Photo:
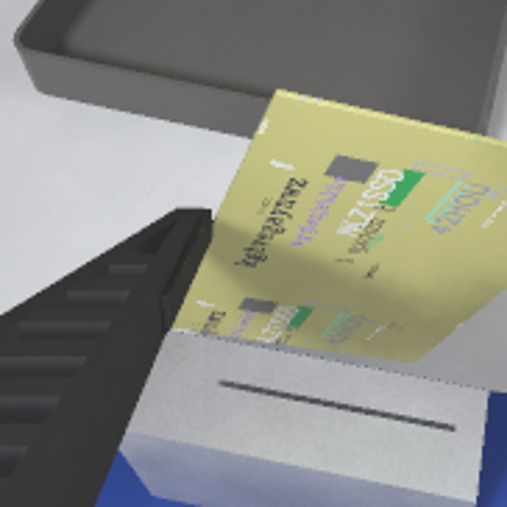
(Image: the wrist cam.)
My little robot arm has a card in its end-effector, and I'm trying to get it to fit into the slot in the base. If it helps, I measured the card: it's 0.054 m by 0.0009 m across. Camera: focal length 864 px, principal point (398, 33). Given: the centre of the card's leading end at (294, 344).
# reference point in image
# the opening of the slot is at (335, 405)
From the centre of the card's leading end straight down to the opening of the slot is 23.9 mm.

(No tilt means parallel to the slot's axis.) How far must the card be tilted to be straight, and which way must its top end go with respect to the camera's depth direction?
8 degrees, top end away from the camera
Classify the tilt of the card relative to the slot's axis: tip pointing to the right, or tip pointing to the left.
left
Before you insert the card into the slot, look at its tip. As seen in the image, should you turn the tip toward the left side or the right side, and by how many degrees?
The right side, 20 degrees
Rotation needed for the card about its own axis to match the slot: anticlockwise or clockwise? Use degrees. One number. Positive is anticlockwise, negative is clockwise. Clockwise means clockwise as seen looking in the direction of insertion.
-11
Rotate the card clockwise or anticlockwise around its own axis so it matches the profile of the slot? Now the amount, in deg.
clockwise, 11°
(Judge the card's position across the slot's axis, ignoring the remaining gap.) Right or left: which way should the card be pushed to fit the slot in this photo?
It should be pushed to the right.
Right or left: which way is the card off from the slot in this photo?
It's off to the left.
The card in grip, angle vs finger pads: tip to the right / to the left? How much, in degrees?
left, 21°
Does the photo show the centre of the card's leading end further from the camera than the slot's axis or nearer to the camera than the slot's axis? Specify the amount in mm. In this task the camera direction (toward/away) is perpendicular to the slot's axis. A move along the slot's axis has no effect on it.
further, 5.6 mm
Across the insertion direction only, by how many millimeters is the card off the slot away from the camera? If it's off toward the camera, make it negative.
+5.6 mm
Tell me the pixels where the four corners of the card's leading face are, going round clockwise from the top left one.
(170, 323), (408, 358), (408, 362), (169, 328)
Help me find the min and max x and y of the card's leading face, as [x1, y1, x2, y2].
[169, 323, 408, 362]
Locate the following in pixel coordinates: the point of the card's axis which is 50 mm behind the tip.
(377, 244)
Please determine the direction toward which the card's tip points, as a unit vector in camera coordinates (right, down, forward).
[-0.36, 0.59, 0.72]
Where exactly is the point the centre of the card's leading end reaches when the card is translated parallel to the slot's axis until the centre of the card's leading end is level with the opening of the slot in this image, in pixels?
(302, 387)
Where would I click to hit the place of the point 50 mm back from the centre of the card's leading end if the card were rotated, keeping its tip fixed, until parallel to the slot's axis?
(269, 219)
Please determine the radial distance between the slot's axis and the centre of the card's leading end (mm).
8.6 mm
